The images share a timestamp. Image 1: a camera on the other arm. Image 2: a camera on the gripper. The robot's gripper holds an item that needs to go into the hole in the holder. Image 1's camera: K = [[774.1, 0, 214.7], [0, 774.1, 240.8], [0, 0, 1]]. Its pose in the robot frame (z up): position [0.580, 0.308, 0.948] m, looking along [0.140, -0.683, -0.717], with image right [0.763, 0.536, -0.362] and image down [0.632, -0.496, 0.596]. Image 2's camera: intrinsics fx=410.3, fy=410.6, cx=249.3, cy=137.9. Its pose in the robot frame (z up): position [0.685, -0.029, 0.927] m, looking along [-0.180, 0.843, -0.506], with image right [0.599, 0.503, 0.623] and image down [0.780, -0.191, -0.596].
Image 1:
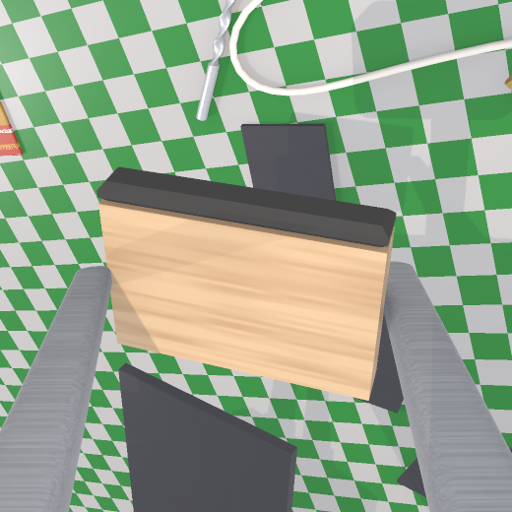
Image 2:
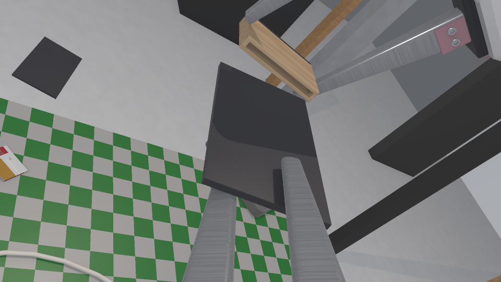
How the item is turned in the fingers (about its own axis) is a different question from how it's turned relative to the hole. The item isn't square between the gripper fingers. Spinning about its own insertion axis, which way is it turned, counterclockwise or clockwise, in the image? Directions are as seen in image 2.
clockwise

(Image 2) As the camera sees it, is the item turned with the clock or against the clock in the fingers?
with

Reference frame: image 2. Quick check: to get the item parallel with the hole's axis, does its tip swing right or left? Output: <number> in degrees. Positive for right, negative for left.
-1

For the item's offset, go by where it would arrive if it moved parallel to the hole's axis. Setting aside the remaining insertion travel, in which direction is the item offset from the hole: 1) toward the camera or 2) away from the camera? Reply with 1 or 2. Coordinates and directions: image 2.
1

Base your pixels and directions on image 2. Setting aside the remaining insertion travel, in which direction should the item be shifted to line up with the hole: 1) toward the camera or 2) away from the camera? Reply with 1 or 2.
2

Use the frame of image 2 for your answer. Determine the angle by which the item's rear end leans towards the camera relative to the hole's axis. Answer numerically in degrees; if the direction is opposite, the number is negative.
1

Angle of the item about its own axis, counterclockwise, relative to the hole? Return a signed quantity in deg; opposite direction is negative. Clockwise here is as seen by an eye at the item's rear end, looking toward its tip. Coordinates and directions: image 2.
14

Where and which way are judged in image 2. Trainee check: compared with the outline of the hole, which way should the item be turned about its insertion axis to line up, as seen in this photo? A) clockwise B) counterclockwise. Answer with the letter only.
A

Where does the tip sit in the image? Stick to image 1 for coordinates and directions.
(202, 405)

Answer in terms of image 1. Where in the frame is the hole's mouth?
(243, 358)

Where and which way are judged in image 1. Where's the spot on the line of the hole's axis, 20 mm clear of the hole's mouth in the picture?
(243, 422)

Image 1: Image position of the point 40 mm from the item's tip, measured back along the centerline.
(205, 508)

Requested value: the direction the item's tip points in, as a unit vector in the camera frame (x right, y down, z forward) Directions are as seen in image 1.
[0.00, -0.81, -0.58]

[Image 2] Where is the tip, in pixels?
(262, 83)

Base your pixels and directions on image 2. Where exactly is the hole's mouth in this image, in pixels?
(280, 71)

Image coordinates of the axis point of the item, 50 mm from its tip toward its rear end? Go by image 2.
(265, 139)

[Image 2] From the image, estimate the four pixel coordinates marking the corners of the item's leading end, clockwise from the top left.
(220, 61), (304, 99), (302, 104), (218, 66)

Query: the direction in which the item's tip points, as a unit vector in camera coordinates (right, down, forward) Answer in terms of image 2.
[0.00, -0.58, 0.81]

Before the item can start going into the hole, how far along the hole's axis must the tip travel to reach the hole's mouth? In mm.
22.5 mm

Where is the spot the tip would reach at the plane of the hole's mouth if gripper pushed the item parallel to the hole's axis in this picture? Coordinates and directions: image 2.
(261, 64)

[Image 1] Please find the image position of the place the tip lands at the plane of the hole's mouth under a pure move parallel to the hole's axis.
(199, 335)

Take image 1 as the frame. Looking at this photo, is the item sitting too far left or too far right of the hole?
It's sitting too far left.

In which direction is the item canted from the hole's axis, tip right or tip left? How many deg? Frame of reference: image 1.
right, 1°
